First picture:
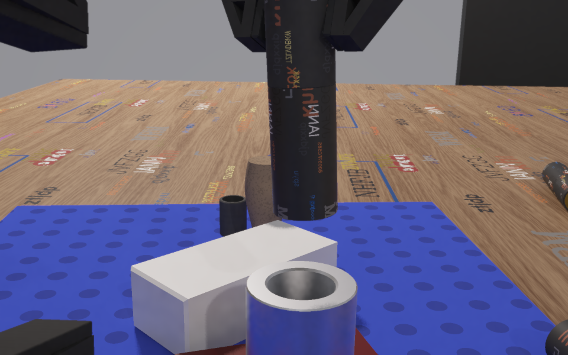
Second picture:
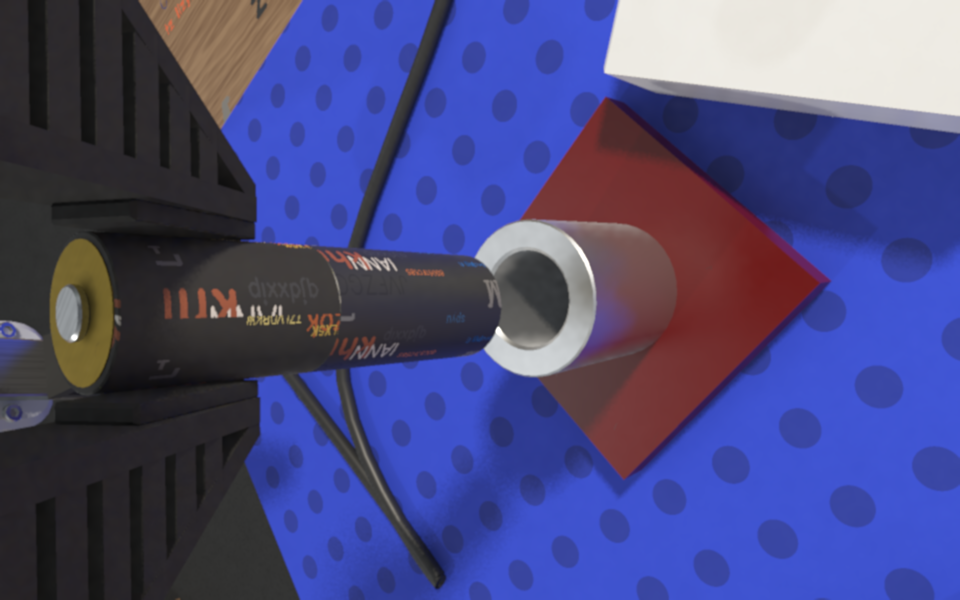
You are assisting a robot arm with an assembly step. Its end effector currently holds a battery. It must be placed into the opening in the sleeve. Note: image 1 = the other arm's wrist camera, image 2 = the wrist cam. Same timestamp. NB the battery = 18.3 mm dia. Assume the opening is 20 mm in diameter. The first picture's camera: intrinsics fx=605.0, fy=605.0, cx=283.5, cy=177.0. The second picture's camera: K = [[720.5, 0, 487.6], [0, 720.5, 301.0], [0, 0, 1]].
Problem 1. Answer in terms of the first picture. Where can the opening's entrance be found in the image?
(301, 283)
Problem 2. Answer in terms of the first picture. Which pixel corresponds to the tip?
(305, 211)
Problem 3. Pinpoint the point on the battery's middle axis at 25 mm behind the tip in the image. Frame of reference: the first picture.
(302, 123)
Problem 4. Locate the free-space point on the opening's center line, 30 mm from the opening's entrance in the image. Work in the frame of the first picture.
(304, 184)
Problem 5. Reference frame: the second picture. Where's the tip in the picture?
(462, 305)
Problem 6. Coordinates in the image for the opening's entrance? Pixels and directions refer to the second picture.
(525, 298)
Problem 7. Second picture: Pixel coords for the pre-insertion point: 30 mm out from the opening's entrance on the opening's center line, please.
(426, 309)
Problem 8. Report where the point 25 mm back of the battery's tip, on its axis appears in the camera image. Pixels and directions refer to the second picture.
(356, 307)
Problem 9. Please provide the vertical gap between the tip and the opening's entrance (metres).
0.0216 m
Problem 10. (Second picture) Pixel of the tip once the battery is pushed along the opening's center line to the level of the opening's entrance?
(531, 298)
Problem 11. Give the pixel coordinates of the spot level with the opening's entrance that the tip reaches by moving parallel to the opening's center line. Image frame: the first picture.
(303, 281)
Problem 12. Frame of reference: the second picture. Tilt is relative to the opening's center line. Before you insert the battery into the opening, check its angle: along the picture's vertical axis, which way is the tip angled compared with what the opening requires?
Down
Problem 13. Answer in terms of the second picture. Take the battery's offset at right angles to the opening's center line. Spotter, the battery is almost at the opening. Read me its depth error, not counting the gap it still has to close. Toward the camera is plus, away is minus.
+1.3 mm
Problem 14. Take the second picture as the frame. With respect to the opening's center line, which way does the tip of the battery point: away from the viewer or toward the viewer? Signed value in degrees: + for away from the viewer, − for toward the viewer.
-0.3
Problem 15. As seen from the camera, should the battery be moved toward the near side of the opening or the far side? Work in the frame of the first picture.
near
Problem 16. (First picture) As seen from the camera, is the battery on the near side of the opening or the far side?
far
